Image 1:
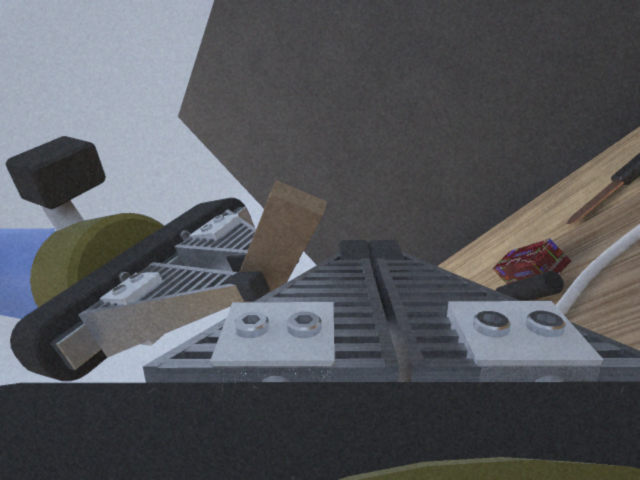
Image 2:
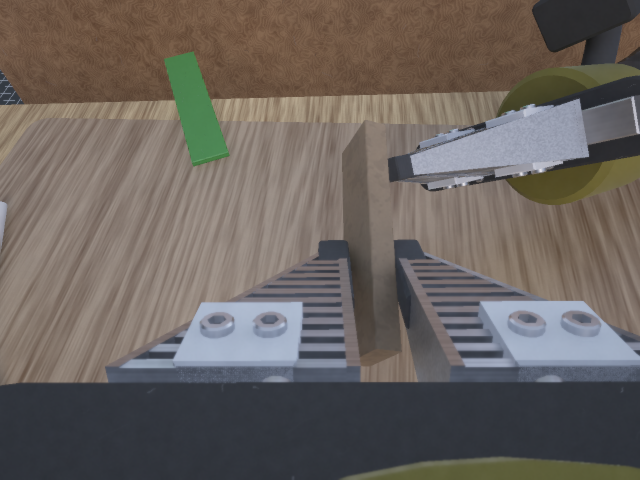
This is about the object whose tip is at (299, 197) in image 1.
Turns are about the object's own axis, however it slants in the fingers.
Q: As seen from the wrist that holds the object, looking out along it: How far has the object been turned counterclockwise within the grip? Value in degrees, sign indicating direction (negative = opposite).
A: -21
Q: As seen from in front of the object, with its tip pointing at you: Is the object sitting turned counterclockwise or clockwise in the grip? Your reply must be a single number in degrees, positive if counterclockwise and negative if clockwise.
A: 21
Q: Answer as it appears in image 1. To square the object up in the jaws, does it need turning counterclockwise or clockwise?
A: Clockwise
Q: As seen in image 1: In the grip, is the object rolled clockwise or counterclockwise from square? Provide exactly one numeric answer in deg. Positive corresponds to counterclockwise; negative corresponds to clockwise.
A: 21
